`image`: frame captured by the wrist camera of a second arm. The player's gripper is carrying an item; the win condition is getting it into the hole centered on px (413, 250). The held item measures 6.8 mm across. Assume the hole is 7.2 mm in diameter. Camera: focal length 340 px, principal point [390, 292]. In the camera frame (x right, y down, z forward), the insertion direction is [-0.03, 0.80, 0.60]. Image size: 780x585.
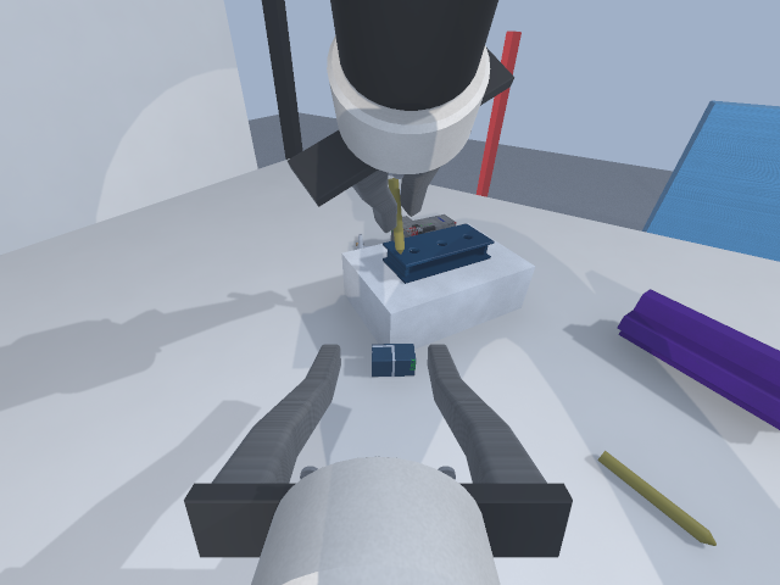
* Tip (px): [400, 253]
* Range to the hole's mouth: 24.9 cm
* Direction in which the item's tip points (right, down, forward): [0.11, 0.87, 0.48]
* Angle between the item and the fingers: 49°
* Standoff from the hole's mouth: 0.0 cm
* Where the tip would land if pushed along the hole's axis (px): [400, 253]

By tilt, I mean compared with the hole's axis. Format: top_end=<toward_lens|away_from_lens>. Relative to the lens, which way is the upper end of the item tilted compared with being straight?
top_end=away_from_lens

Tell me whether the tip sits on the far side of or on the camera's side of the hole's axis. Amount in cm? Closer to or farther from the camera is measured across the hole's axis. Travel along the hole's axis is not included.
0.6 cm to the camera's side

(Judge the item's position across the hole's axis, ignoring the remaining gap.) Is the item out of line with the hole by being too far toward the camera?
Yes
